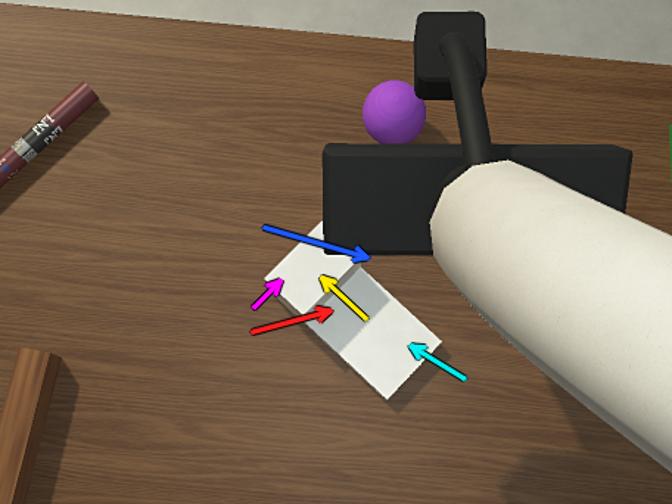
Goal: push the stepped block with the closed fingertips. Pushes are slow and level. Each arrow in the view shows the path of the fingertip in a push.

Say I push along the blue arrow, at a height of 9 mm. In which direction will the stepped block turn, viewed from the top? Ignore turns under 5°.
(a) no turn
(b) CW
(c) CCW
b
